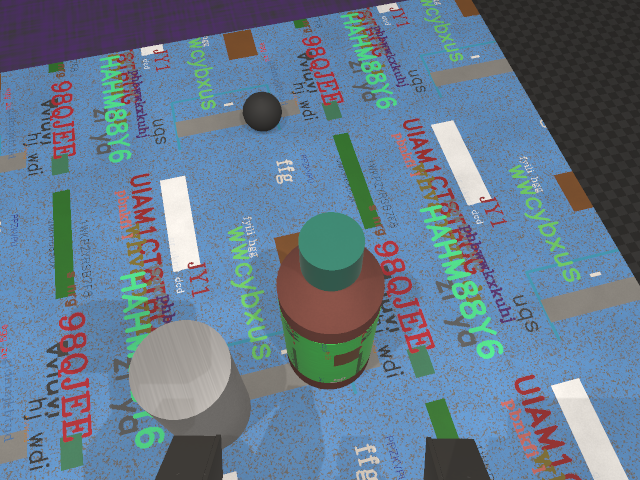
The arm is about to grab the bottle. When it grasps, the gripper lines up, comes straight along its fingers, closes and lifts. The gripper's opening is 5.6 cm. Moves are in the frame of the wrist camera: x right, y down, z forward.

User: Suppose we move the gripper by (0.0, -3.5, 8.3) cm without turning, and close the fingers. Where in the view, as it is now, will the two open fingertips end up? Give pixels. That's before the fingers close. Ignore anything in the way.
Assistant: (256, 298) and (388, 299)

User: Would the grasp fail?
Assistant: Yes

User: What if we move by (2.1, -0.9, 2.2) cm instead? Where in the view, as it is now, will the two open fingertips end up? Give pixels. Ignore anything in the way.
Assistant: (302, 401) and (479, 403)

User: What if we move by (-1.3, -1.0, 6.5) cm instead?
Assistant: (217, 366) and (360, 367)

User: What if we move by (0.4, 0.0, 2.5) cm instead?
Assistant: (247, 425) and (422, 427)

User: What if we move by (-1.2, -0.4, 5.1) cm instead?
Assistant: (213, 390) and (366, 392)

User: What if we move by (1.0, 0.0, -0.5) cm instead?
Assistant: (254, 462) and (463, 464)

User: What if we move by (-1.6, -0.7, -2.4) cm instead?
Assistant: (138, 463) and (377, 466)

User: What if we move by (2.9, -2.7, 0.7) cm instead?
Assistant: (327, 352) and (520, 354)
